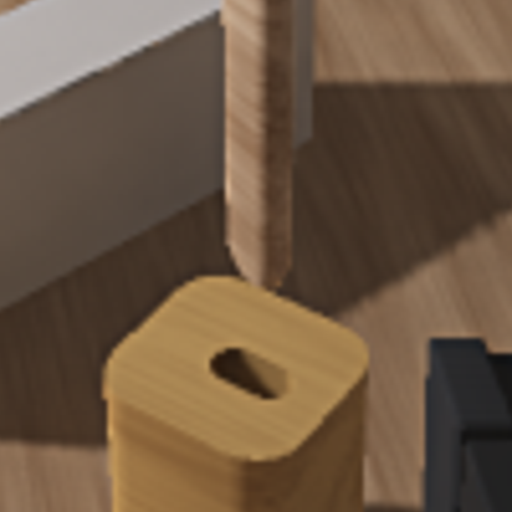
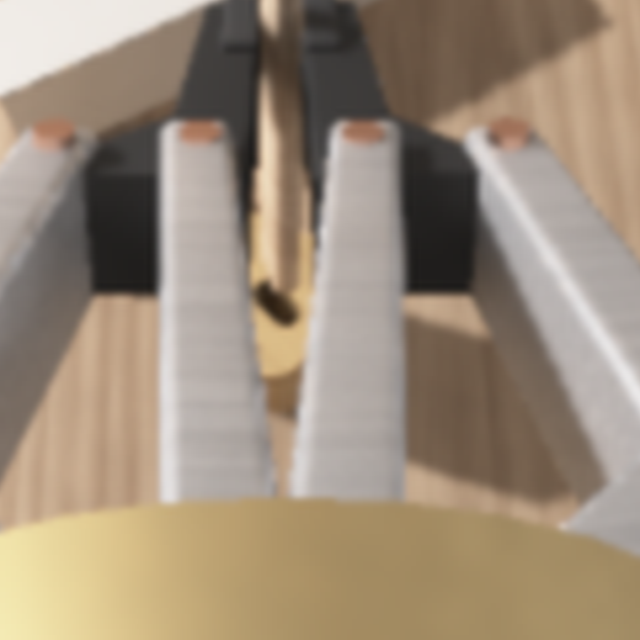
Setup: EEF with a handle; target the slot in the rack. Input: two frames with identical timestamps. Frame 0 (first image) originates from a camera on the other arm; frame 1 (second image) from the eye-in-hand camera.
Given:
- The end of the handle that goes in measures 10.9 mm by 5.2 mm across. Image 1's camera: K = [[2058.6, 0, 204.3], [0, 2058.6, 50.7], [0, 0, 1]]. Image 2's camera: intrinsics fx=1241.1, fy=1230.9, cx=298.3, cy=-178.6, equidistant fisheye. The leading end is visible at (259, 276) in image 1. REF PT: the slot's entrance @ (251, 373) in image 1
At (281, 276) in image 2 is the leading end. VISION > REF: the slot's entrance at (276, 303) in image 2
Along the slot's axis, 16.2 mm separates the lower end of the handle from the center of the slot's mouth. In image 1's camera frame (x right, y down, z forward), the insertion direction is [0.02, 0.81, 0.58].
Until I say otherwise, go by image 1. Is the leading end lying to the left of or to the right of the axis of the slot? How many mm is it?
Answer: 1.2 mm right
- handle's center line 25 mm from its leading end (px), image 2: (281, 222)

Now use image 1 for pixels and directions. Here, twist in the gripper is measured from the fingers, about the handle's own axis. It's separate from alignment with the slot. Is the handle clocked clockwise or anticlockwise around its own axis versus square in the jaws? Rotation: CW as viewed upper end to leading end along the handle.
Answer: anticlockwise
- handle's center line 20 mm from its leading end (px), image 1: (259, 145)
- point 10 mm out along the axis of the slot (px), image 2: (275, 289)
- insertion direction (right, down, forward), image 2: [0.01, 0.61, 0.79]
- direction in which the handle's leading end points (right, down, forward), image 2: [-0.01, 0.69, 0.72]

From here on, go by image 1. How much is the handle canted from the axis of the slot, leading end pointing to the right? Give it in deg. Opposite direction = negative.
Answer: 0

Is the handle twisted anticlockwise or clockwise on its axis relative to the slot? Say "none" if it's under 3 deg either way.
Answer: clockwise

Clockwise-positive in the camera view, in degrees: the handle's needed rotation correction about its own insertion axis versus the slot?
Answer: -23°

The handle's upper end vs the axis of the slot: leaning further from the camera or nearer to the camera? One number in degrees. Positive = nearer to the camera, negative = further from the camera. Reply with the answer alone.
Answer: -6
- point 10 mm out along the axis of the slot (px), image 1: (251, 318)
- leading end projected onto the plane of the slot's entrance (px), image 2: (283, 299)
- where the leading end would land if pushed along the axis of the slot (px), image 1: (260, 367)

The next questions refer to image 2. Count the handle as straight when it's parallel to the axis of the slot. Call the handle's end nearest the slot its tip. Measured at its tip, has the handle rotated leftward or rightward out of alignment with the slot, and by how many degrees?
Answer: Leftward, 2°

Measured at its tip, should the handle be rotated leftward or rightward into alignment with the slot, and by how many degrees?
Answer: Rightward, 2°
